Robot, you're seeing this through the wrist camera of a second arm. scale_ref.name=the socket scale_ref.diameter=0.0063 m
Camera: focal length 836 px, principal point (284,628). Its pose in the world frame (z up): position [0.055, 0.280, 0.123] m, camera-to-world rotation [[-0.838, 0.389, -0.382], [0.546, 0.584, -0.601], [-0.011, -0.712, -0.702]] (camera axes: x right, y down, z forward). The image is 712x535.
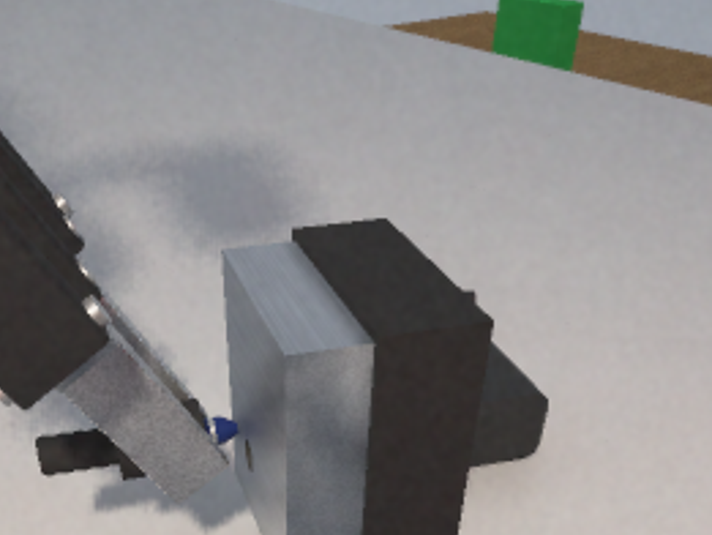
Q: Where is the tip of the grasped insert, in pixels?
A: (236,427)

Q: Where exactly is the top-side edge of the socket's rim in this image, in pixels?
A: (246,439)

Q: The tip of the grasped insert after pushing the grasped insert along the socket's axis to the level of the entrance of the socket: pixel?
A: (237,427)

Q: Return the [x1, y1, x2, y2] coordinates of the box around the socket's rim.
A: [245, 439, 252, 471]

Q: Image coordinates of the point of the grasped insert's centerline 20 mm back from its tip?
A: (138,442)

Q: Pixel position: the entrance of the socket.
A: (248,455)

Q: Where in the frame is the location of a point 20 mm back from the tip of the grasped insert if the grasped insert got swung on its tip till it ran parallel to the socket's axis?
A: (138,443)

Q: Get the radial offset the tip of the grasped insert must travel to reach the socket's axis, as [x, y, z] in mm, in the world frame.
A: [2.8, 9.0, -0.7]

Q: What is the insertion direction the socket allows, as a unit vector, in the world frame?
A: [-0.95, 0.30, 0.00]

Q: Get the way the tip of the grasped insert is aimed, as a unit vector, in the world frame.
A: [-0.95, 0.32, 0.00]

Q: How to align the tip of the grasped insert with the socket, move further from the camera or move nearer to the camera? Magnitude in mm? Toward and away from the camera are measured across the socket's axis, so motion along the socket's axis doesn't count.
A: Unclear from this view: probably between 12 mm nearer and 1 mm further. A closer look or another angle would help.

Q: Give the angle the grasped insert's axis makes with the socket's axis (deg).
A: 1
